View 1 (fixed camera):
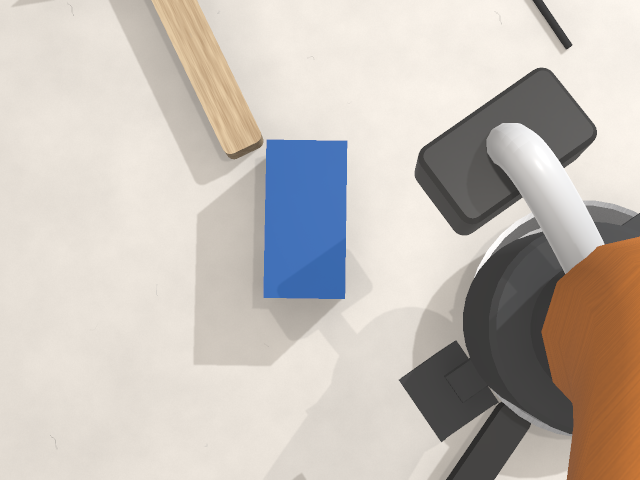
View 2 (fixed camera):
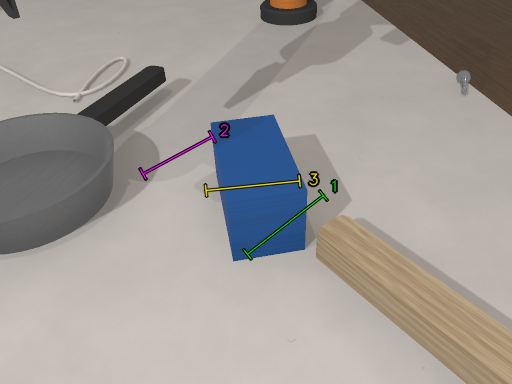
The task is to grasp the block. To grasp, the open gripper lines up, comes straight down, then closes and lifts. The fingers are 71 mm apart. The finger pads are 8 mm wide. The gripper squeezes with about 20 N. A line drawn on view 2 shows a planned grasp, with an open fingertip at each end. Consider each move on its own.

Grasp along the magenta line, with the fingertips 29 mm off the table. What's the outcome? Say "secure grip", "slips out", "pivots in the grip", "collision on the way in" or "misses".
misses

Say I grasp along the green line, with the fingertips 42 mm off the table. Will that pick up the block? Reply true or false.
false
